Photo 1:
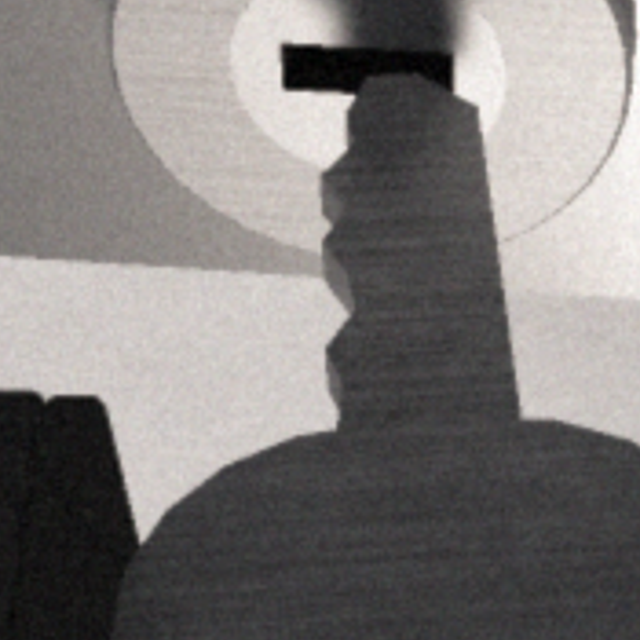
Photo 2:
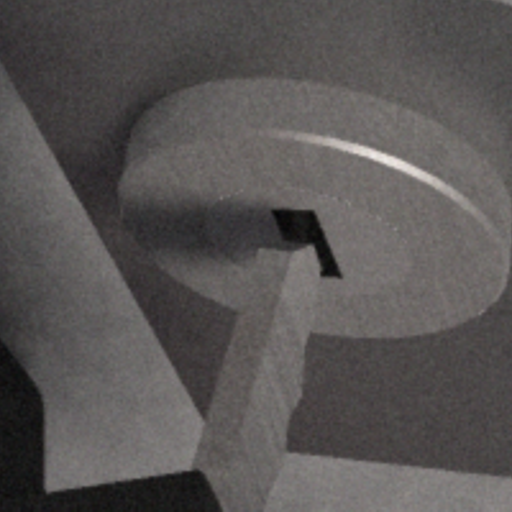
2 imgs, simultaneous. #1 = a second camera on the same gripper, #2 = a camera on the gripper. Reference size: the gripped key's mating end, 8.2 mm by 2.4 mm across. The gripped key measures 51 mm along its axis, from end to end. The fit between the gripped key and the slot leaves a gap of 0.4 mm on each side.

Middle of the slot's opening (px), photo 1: (368, 71)
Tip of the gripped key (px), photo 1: (392, 94)
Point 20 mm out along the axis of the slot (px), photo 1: (314, 348)
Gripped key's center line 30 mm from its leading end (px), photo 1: (432, 520)
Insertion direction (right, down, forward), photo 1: [0.08, -0.61, 0.79]
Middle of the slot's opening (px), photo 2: (307, 243)
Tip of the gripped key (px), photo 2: (300, 254)
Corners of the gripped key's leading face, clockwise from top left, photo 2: (279, 240), (313, 244), (320, 268), (287, 264)
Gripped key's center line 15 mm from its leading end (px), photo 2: (243, 453)
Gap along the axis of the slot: 2 mm
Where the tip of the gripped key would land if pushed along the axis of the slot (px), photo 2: (303, 232)
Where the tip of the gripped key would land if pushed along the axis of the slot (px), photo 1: (396, 74)
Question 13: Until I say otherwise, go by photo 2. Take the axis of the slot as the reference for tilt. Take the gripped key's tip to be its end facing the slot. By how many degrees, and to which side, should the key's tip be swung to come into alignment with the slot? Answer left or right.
6 degrees, left
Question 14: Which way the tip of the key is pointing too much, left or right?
It points too much to the right.
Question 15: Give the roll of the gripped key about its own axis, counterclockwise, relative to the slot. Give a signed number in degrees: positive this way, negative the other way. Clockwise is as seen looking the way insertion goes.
1
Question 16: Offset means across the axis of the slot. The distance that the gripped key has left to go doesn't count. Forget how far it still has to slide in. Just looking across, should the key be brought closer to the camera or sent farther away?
farther away
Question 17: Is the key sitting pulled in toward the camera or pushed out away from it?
Pulled in toward the camera, 1 mm.
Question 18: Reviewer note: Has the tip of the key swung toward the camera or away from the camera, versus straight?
The tip has swung 8° away from the camera.
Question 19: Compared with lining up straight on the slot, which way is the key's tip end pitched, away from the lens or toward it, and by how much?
Away from the lens, 8°
